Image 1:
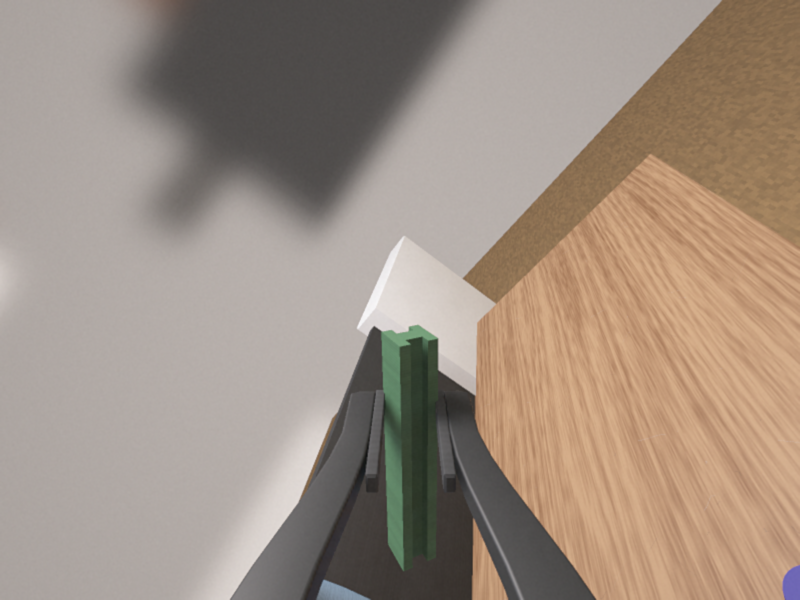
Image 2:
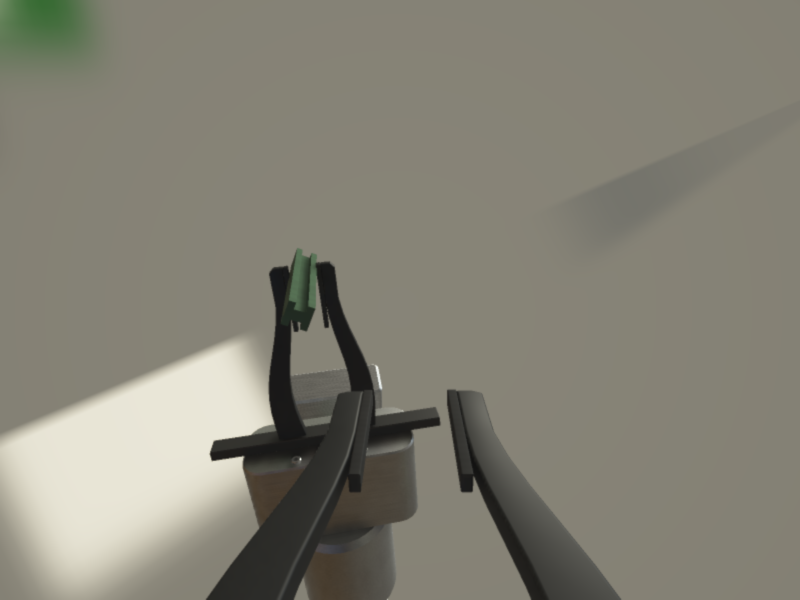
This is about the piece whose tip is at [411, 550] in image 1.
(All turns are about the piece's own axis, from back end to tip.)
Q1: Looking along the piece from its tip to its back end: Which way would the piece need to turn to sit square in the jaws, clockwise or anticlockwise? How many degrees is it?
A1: anticlockwise, 27°
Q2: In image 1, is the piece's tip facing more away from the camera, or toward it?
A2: away
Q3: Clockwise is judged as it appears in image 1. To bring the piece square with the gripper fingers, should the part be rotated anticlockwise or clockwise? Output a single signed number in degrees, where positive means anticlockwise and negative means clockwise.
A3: -27
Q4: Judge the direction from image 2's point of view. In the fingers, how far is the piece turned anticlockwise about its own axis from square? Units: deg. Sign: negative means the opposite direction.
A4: -27
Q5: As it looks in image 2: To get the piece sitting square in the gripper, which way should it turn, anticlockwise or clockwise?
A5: anticlockwise
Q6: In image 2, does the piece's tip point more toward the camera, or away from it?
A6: toward
